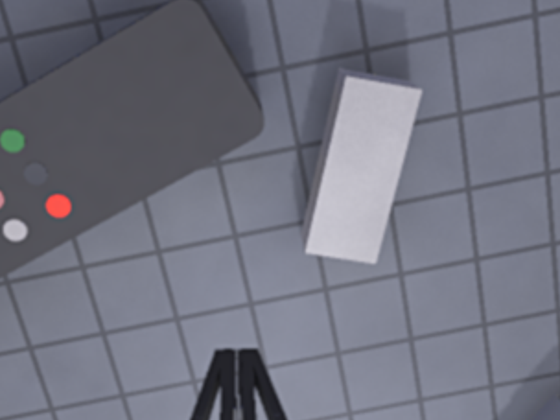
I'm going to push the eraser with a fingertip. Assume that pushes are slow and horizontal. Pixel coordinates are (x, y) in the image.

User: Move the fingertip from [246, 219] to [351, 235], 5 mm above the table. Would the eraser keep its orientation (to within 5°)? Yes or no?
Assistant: No

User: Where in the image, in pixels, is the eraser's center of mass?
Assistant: [357, 167]

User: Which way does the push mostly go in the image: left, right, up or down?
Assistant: right
